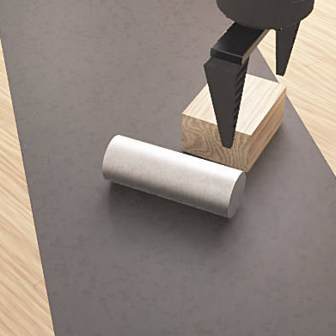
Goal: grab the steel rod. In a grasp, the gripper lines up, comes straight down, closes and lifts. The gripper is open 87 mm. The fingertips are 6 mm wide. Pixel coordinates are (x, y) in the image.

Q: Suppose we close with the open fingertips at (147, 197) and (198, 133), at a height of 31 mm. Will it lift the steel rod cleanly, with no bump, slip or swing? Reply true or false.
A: false
